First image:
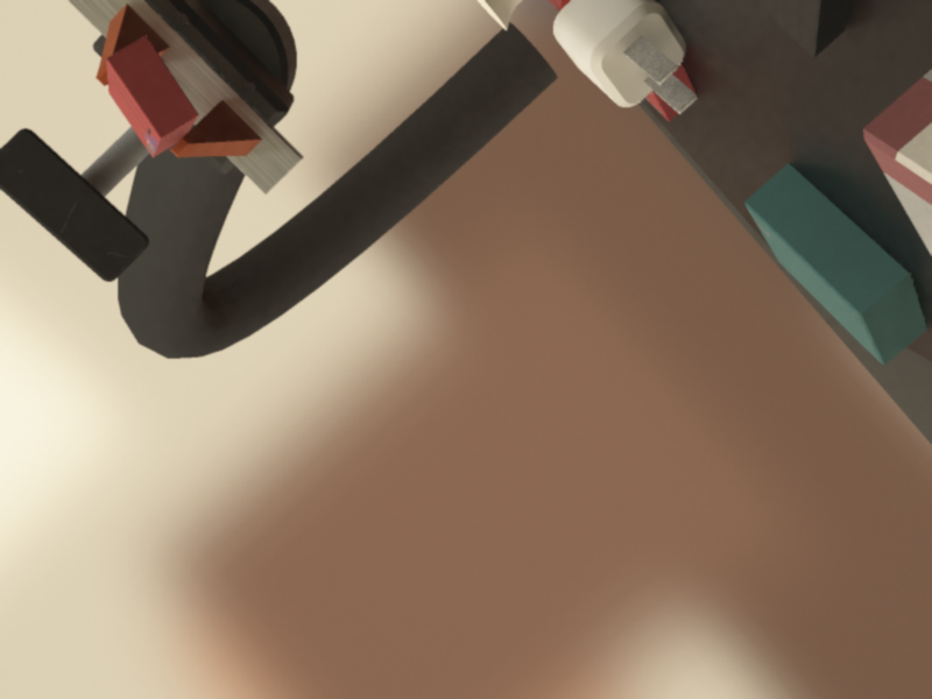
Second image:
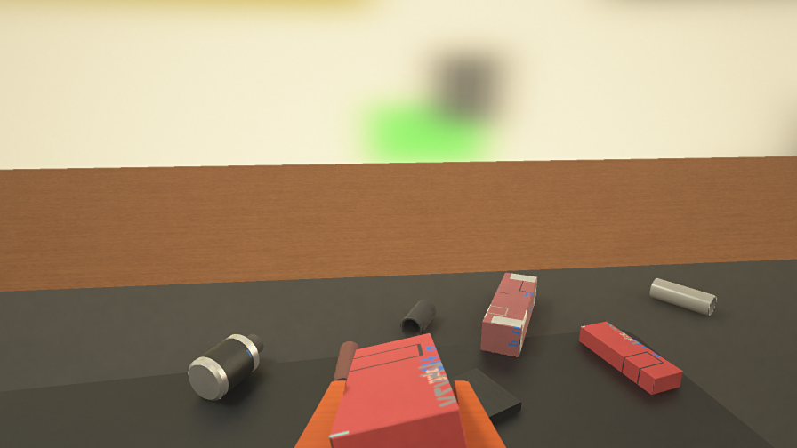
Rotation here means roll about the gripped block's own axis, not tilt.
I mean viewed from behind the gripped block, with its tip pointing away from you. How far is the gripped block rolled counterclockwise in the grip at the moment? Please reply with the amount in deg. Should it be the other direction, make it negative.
12.6

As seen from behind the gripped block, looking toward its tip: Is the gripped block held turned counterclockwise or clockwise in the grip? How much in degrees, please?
Counterclockwise, 12.6°

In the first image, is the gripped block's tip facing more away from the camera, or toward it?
Toward
